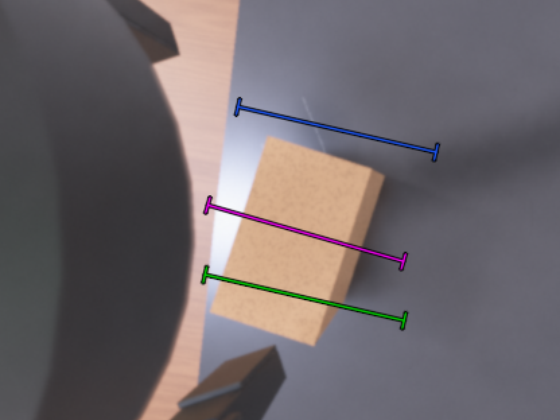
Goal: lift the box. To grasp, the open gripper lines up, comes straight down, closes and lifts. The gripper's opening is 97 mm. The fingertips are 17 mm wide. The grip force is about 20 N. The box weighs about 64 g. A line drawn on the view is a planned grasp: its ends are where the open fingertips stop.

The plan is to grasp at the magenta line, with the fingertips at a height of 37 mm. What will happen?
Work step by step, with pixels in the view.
Open fingertips: [207, 205] and [403, 261]
Way in: clear.
The fingers overlap it by 46 mm from their tips.
Width at the pads: 43 mm
Once gripped, the pads press on it head-on.
Weight: about 64 g
Center of mass: [311, 232], 2 mm horizontally from the middle of where it's gripped
The pads can hold that.
Answer: It's held firmly, and lifts cleanly.
